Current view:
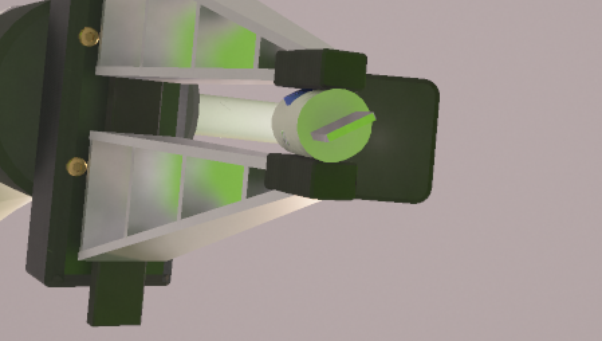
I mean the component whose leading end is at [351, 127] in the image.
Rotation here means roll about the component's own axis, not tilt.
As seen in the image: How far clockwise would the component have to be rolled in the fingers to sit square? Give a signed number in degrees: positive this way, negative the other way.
29
